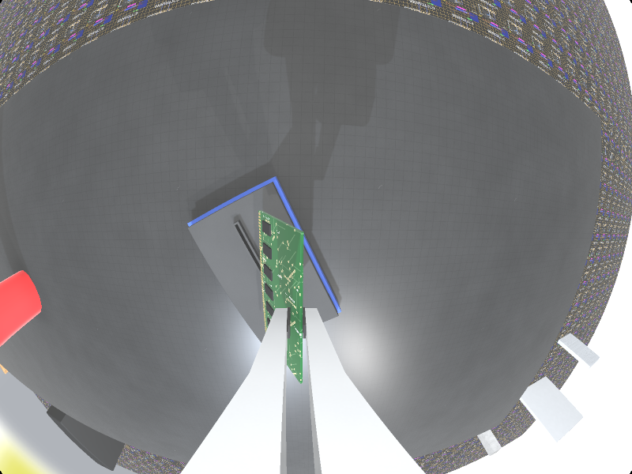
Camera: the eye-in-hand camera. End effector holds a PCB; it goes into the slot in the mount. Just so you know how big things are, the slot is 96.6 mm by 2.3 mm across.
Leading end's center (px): (262, 278)
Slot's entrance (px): (268, 282)
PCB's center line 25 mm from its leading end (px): (275, 294)
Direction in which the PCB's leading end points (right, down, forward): [-0.51, -0.26, 0.82]
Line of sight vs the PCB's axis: 31 degrees
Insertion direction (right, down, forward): [-0.08, -0.28, 0.96]
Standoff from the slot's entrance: 8 mm
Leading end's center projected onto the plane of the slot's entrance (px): (263, 273)
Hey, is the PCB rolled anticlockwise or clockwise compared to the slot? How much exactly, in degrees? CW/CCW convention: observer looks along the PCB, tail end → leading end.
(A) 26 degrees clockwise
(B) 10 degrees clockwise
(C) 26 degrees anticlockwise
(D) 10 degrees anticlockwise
A
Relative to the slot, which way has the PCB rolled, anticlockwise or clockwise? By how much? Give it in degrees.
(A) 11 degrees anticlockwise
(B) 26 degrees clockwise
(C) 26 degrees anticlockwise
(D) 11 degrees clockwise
B
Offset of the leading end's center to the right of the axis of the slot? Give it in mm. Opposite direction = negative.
-5
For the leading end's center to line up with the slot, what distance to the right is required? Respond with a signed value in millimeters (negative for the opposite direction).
5
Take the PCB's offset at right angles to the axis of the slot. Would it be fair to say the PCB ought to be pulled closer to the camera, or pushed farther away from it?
pushed
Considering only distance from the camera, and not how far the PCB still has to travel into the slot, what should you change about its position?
Move it farther from the camera
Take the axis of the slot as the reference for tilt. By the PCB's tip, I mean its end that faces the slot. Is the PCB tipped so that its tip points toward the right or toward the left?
Its tip points toward the left.
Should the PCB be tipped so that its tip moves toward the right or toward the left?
Its tip should move toward the right.
